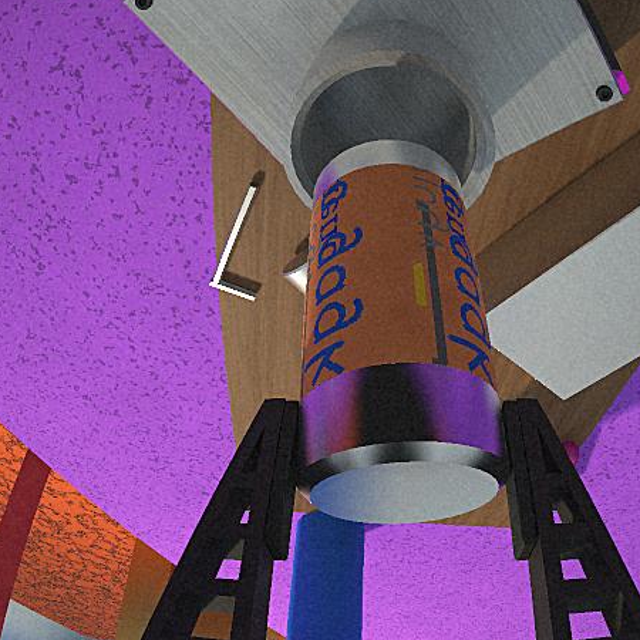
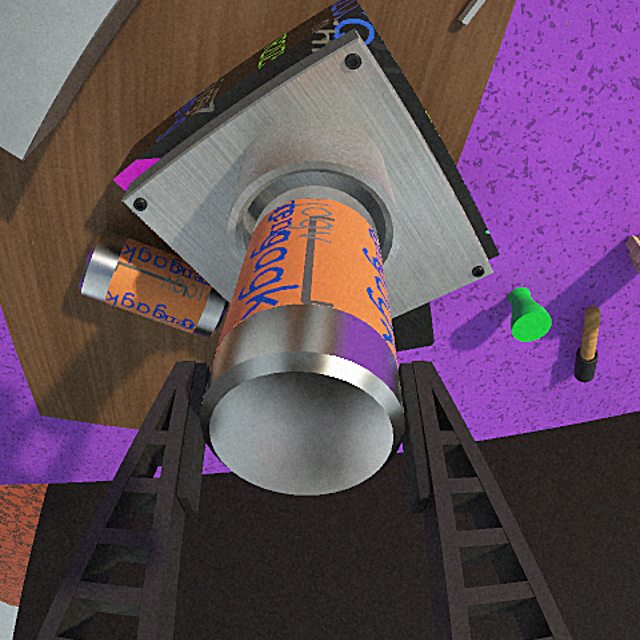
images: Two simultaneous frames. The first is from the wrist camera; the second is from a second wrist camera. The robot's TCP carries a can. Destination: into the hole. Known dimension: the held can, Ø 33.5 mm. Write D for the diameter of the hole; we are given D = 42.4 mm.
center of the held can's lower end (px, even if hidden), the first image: (387, 194)
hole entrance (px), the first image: (388, 152)
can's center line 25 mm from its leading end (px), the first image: (391, 274)
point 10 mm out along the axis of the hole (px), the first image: (387, 171)
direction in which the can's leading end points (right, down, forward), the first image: [-0.05, -0.87, 0.50]
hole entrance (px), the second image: (314, 238)
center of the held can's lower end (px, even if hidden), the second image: (315, 241)
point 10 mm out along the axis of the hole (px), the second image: (315, 259)
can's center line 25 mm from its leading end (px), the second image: (311, 289)
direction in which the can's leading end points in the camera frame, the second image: [0.05, -0.62, 0.78]
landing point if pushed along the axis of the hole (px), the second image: (314, 221)
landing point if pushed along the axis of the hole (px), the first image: (388, 174)

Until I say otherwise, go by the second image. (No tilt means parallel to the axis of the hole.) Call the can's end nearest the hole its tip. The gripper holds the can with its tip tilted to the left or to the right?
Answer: The tip is tilted to the right.

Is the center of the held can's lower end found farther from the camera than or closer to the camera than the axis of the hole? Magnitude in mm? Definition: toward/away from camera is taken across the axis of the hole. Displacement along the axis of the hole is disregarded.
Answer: 6.2 mm closer

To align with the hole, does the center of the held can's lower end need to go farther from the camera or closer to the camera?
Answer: farther

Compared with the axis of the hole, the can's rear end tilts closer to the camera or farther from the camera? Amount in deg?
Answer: 9.6 degrees closer

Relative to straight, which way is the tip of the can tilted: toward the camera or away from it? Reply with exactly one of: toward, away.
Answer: away

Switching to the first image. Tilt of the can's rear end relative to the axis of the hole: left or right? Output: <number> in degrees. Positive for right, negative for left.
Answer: 3.4

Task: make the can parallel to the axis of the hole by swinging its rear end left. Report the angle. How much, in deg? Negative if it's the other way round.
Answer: 3.4
